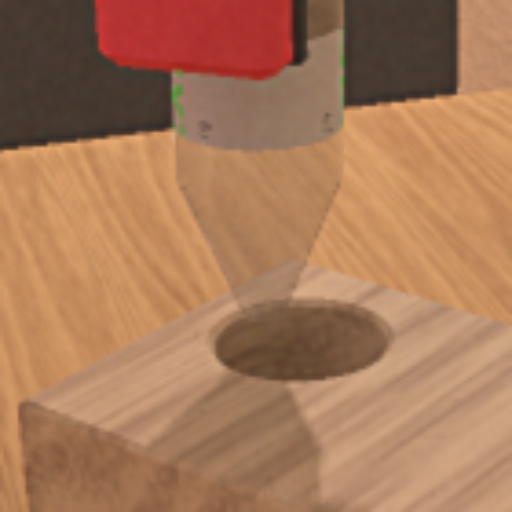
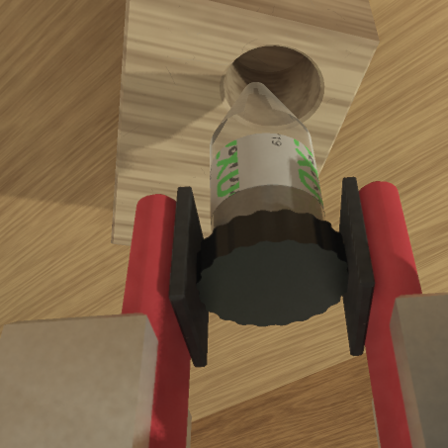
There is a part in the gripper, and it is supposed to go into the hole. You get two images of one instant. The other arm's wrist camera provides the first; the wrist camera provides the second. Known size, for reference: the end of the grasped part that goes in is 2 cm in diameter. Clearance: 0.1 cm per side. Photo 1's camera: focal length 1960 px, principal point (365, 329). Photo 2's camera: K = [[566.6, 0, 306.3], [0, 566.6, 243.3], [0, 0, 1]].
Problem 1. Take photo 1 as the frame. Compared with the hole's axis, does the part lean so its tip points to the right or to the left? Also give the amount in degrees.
0.9° left
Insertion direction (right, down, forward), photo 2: [-0.08, -0.79, 0.61]
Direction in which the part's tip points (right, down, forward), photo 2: [-0.11, -0.79, 0.60]

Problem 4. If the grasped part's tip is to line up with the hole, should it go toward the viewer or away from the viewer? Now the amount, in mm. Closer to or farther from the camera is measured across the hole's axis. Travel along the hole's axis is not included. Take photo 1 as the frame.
2.0 mm away

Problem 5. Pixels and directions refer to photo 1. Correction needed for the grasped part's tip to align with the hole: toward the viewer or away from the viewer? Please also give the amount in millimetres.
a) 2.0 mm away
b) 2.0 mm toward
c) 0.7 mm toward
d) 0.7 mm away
a
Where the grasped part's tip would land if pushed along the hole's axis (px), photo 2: (255, 78)
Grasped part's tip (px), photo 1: (262, 314)
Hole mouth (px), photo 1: (300, 338)
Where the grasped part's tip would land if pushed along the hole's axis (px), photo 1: (264, 346)

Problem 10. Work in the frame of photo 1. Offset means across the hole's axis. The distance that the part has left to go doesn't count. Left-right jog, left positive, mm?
-4.6 mm

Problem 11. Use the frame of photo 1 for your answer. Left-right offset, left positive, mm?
4.6 mm
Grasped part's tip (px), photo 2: (255, 91)
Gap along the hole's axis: 4.5 mm
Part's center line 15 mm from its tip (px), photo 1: (260, 200)
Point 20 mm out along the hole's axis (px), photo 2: (276, 152)
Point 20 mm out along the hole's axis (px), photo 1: (295, 190)

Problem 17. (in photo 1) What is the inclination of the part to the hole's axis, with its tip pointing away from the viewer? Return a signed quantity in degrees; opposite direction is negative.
-2.0
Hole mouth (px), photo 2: (272, 90)

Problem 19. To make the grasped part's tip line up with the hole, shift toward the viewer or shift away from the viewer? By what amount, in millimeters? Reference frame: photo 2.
3.4 mm away

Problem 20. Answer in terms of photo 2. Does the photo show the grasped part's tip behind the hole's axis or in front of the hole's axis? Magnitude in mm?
3.4 mm in front

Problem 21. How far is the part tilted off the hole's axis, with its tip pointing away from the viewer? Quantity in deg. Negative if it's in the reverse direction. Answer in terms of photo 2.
0.0
